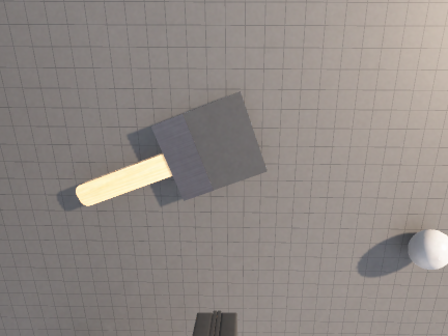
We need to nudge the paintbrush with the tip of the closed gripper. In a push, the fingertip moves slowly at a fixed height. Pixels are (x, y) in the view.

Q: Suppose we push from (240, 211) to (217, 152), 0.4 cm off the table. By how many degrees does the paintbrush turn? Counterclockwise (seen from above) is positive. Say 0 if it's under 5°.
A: 21
